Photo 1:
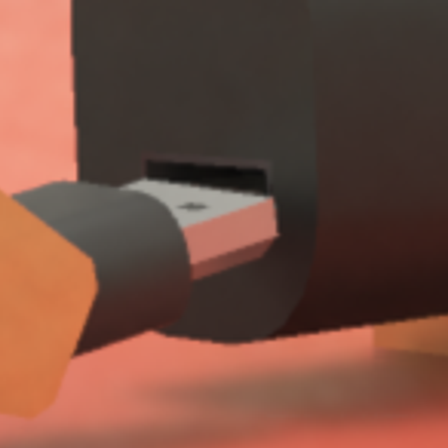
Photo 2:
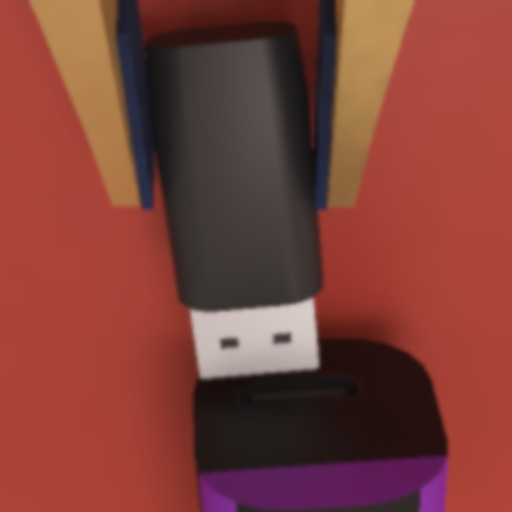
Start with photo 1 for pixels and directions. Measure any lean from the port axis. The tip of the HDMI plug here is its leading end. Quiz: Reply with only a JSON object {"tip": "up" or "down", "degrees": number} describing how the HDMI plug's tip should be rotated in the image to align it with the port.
{"tip": "down", "degrees": 9}
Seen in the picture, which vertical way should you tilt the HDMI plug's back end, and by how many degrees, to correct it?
Up, 9°
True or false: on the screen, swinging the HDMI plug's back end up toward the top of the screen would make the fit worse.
False
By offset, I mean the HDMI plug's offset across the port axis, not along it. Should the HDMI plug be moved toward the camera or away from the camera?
away from the camera
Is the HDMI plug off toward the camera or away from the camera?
toward the camera
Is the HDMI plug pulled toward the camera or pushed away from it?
pulled
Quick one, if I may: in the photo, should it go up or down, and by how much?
Up, 2 mm
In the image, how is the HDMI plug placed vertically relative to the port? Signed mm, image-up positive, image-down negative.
-2 mm
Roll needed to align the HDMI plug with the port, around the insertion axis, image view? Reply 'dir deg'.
ccw 3
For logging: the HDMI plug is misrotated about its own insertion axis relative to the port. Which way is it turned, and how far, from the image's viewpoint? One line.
clockwise 3 degrees
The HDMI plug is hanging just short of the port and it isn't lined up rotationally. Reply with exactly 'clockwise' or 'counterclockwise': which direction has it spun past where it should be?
clockwise
